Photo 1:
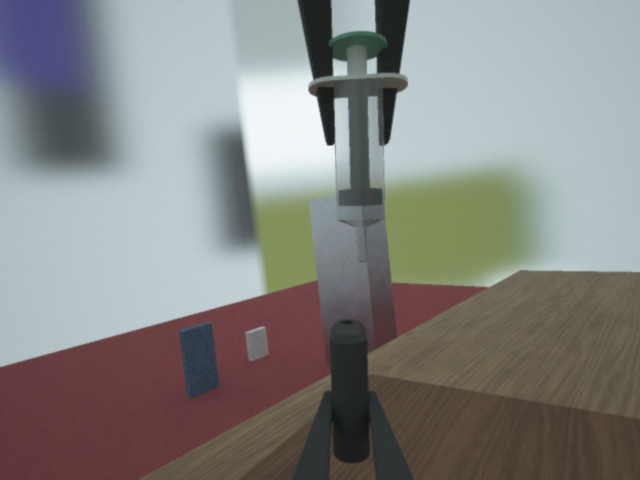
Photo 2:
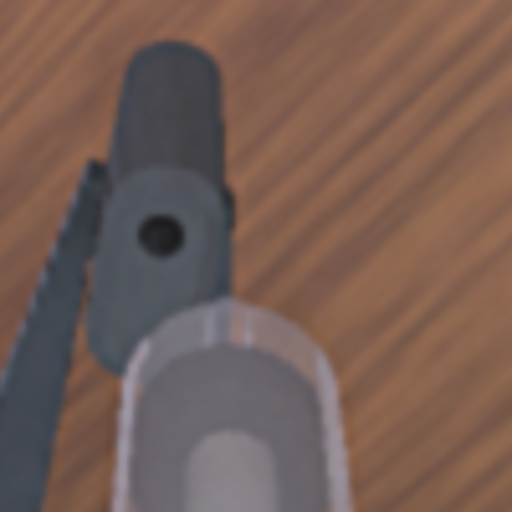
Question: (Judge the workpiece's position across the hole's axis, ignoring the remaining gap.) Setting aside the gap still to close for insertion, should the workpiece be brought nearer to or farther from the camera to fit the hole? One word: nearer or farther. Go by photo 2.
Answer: farther
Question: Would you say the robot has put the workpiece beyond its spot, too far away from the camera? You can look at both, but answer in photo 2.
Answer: No
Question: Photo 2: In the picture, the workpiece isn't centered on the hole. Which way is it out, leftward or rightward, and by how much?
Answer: Rightward, 7.1 mm
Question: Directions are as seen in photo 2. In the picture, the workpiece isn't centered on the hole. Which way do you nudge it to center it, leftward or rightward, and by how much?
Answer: Leftward, 7.1 mm
